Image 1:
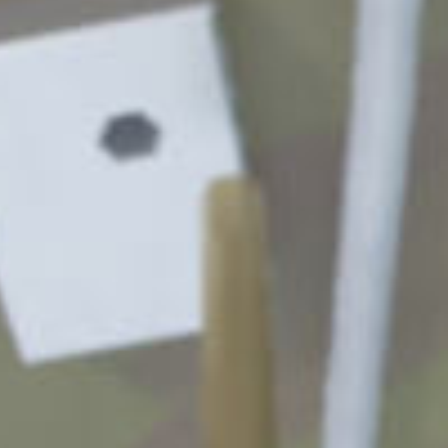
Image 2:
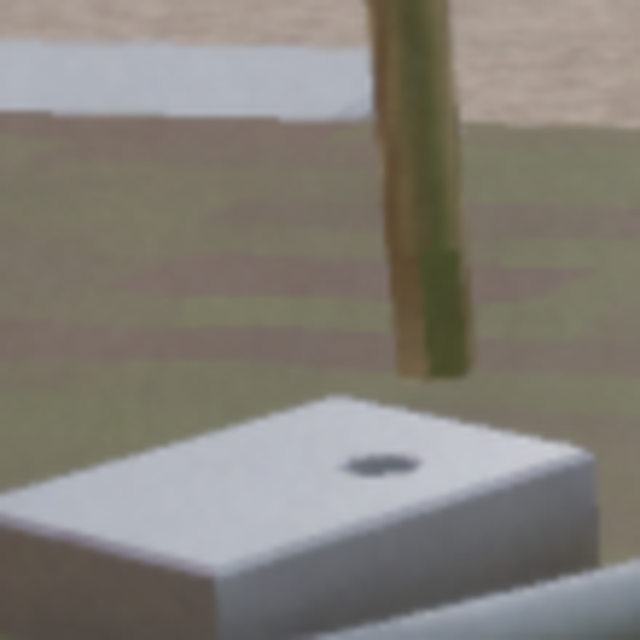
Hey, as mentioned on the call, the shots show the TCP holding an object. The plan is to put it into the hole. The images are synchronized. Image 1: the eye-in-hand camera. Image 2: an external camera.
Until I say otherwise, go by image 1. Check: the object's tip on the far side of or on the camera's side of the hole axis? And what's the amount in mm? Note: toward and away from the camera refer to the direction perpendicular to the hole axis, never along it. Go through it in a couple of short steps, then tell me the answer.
Image 1: tip at [231, 193], hole at [130, 138]
Image 2: tip at [438, 375], hole at [380, 464]
Let g be the gap along the axis, d the offset away from image 1's camera, and s the offset to the right in image 1
s ≈ 9.4 mm
In image 1 it looks 5.7 mm out along the axis: 0.57 g + 0.82 d - 0.04 s = 5.7
In image 2 it looks 6.5 mm out along the axis: 0.96 g - 0.16 d - 0.21 s = 6.5
Solving: g = 9.0 mm, d = 1.1 mm
Final answer: Far side, 1.1 mm
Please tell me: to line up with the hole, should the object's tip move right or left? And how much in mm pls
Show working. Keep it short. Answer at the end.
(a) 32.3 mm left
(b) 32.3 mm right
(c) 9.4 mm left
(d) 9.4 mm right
Tip at [231, 193], hole at [130, 138]
Gap along the axis ≈ 9.0 mm
Pushed straight in, it lands at [225, 140]
Its miss has a component of 94.4 px right
Scale that way ≈ 10.06 px/mm
Offset = 94.4 / 10.06 = 9.4 mm
Final answer: c
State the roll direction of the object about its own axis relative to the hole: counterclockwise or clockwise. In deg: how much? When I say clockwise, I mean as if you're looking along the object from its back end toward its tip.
Counterclockwise, 2°
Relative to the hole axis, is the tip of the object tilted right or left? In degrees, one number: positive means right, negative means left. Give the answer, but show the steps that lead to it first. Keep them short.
Tip at [231, 193]
30 mm back along its center line: [240, 415]
If it were straight, that would be at [256, 411]
The difference has a component of 15.8 px left
At about 12.07 px/mm, that's 15.8 / 12.07 = 1.3 mm
Its back end leans asin(1.3 / 30) = 2° that way, so its tip points right
Final answer: 2
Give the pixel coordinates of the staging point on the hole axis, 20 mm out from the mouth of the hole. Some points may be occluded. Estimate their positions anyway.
[135, 265]
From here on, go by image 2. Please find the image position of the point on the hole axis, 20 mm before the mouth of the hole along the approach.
[368, 211]
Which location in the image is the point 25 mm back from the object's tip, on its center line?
[411, 48]
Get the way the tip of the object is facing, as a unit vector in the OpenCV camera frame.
[0.07, 0.98, 0.19]
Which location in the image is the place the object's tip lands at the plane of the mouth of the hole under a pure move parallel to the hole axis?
[443, 490]
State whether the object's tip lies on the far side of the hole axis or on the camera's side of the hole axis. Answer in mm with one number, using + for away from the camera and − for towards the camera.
-8.2
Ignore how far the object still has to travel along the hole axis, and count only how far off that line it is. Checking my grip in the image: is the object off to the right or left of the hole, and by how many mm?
Right, 4.7 mm
